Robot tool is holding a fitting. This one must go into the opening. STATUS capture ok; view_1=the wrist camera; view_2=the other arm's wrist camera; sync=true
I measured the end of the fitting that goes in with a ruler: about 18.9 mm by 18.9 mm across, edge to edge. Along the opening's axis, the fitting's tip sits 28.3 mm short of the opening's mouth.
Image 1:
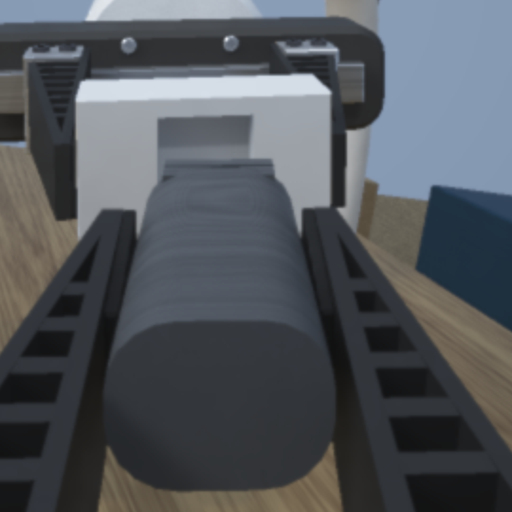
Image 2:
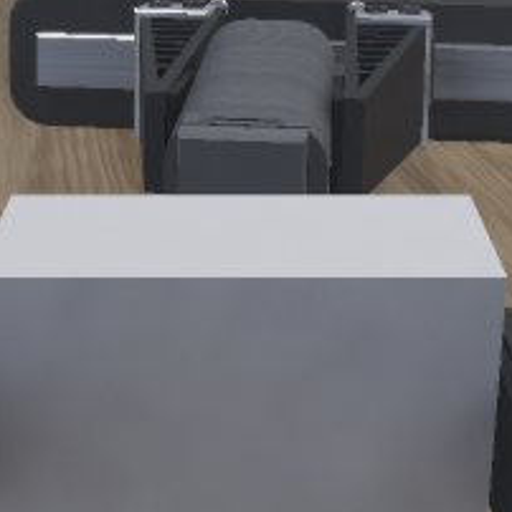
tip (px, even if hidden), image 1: (219,208)
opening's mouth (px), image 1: (205,163)
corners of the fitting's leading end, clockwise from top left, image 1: (168,160), (269,159), (268,256), (169,257)
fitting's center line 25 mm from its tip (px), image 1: (219,269)
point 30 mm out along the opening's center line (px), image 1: (220,215)
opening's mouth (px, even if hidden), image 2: (241,301)
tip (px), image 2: (241,197)
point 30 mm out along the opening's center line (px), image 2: (241,195)
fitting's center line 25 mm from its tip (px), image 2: (255,132)
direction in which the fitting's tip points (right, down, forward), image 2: [-0.10, 0.30, -0.95]
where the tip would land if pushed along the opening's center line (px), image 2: (241,297)
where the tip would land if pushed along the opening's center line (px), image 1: (205,160)

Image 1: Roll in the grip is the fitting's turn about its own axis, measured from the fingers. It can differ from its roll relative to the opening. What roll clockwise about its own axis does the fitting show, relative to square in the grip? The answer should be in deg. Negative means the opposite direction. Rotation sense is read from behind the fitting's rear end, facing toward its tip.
0

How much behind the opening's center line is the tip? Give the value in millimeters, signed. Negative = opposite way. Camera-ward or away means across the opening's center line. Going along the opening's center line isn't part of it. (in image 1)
-0.5

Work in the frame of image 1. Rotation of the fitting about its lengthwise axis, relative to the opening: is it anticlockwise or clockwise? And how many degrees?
0°
